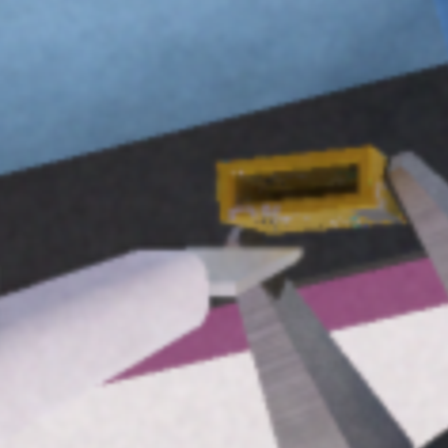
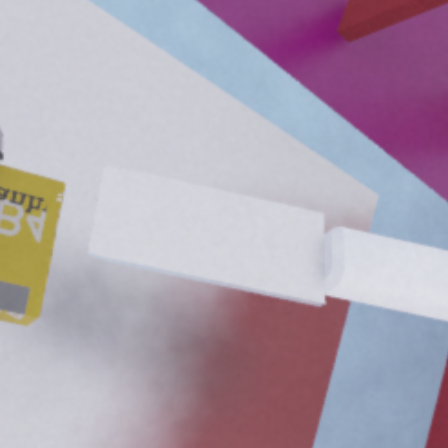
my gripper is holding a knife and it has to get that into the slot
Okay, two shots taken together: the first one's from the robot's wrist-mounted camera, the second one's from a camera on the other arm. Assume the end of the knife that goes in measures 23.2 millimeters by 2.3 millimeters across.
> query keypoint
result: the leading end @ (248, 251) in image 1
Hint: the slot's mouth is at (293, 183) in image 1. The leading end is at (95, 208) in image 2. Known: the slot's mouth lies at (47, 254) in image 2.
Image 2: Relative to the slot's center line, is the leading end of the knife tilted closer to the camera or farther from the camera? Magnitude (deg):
farther, 10 deg

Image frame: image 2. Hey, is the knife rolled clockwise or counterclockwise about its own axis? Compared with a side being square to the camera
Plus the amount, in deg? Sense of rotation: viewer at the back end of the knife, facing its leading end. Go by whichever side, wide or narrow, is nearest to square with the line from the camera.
clockwise, 27 deg

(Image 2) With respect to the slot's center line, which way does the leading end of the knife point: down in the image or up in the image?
down

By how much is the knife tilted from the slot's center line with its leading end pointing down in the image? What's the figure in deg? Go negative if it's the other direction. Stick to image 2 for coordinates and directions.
2

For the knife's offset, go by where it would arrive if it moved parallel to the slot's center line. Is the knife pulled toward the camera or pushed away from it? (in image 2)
pulled

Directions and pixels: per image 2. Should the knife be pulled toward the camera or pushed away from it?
pushed
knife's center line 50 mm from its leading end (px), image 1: (175, 284)
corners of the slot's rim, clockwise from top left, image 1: (231, 175), (356, 162), (358, 192), (233, 204)
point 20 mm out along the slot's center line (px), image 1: (268, 172)
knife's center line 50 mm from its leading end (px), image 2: (302, 254)
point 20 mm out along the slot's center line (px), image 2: (125, 273)
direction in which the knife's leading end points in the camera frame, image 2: [-0.97, -0.21, -0.10]
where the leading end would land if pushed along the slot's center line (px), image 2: (69, 201)
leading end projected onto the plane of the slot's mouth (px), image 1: (257, 252)
